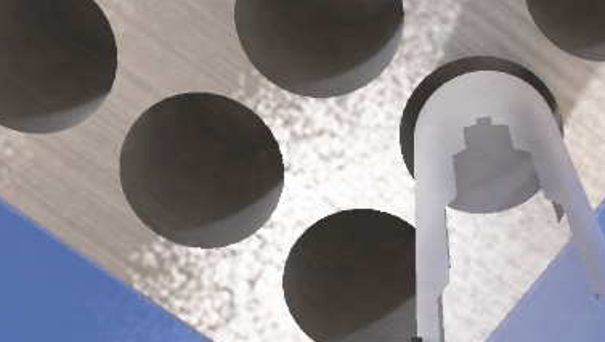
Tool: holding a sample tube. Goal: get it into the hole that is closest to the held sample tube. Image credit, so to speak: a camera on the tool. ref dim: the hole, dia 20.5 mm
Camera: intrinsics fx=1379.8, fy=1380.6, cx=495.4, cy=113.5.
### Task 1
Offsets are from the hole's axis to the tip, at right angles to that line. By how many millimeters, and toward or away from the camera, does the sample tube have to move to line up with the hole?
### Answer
1 mm away from the camera.
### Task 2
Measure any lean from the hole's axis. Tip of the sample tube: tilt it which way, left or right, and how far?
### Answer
2° to the right
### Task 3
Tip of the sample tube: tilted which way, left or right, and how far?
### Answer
2° to the left
